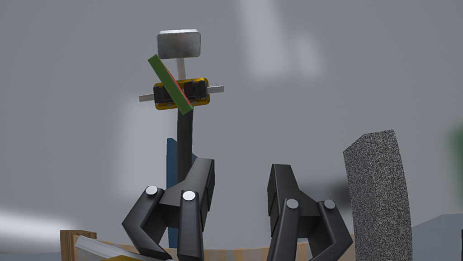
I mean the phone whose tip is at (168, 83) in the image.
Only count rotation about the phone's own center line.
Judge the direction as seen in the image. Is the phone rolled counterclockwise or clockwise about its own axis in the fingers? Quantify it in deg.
27° counterclockwise
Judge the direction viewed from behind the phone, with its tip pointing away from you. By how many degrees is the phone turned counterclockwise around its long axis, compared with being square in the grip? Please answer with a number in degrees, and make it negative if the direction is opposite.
-27
